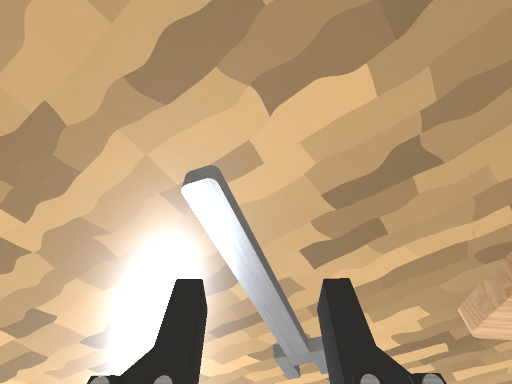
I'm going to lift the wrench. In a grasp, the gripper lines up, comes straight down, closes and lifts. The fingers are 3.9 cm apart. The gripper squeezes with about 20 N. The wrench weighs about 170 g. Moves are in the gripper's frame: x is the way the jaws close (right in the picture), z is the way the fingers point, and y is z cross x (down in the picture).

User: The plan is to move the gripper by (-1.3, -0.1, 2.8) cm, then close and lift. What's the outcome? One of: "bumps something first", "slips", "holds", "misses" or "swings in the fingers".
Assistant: holds
